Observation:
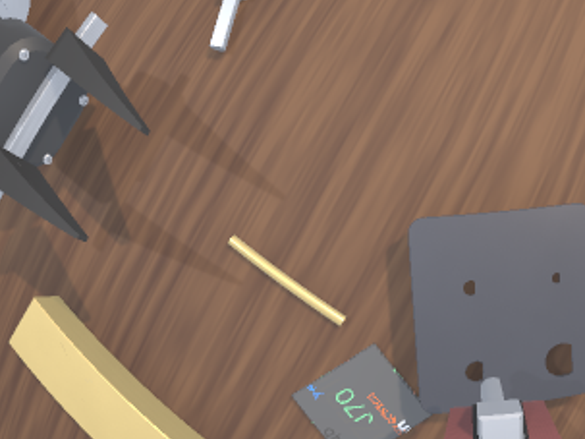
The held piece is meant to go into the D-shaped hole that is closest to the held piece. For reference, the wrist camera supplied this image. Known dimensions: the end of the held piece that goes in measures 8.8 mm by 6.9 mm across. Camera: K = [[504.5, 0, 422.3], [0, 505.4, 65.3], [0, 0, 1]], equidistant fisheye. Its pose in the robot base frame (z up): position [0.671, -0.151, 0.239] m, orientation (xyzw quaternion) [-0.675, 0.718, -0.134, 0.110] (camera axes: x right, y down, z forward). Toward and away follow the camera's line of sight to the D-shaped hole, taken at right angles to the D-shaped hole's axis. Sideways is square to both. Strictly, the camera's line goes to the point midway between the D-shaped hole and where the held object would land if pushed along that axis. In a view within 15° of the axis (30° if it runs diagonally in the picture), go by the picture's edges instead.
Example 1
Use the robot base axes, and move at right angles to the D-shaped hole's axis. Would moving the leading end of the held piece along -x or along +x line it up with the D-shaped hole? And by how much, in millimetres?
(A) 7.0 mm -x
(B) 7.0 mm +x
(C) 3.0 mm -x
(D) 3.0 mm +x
C

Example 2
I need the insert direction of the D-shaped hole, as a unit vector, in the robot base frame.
[0.00, 0.00, -1.00]

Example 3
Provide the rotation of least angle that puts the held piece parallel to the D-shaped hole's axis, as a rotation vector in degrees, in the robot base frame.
[6, 0, 0]

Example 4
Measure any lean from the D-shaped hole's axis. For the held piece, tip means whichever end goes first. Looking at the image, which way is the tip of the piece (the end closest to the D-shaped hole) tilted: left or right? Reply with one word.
right

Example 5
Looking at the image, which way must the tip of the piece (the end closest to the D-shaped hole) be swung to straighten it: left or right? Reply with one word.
left

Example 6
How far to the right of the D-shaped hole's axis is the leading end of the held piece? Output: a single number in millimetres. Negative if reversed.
2.4

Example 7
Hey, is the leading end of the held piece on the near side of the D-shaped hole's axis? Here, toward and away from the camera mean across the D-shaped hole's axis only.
yes

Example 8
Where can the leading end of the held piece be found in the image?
[492, 388]

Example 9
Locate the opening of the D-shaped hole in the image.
[476, 372]

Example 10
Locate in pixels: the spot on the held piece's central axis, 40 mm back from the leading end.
[499, 427]

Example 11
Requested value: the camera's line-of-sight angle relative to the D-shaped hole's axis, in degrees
17 degrees

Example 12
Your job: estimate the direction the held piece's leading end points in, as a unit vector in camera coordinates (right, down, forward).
[0.08, 0.33, 0.94]

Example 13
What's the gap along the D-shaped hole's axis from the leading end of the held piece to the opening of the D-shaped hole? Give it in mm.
Unclear at this size: about 20 to 44 mm. A closer look would settle it.

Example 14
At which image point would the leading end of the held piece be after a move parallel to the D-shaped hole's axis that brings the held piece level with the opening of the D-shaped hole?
[479, 365]
